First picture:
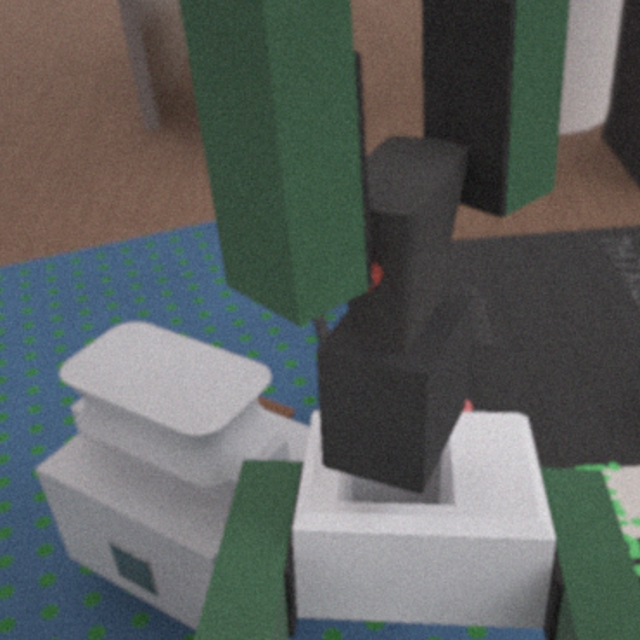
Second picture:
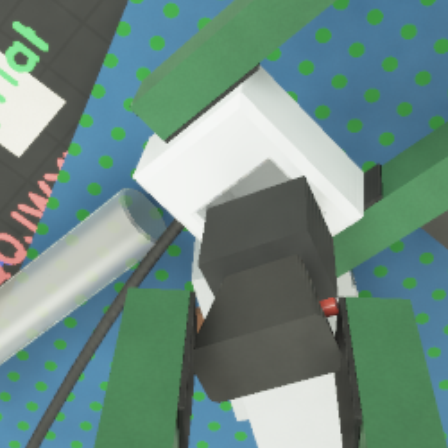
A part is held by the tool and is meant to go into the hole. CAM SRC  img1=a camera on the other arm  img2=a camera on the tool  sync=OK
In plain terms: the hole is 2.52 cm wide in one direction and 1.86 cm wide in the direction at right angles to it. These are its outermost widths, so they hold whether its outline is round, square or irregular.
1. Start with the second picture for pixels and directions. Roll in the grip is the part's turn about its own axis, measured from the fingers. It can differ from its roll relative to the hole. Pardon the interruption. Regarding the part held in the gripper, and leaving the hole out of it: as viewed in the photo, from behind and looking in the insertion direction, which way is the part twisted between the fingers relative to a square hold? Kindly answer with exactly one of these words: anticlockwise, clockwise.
anticlockwise

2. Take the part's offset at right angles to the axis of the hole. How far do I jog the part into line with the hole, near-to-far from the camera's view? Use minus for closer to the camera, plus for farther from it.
+4.0 mm

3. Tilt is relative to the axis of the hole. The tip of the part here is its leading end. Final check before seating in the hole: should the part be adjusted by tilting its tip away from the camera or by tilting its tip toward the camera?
It should be adjusted by tilting its tip 4° toward the camera.

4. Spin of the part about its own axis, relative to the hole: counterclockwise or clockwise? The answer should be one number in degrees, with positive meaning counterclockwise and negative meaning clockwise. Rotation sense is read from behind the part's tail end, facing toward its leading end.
-20

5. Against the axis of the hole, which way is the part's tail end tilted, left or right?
right

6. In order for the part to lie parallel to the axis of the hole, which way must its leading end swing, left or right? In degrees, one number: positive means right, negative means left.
+4

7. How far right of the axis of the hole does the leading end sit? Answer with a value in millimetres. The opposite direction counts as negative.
+3.4
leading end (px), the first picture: (396, 439)
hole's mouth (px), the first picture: (396, 457)
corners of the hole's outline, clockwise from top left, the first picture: (350, 420), (443, 422), (449, 501), (343, 498)
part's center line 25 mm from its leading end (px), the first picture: (398, 320)
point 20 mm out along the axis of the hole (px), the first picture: (398, 365)
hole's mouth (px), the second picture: (257, 214)
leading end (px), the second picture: (269, 221)
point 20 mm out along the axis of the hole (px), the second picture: (247, 262)
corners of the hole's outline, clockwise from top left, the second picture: (195, 215), (269, 161), (320, 212), (245, 262)
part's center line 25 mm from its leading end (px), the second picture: (267, 281)
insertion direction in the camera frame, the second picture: [0.20, -0.51, 0.84]
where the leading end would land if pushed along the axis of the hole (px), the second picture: (272, 203)
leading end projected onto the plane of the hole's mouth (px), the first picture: (395, 474)
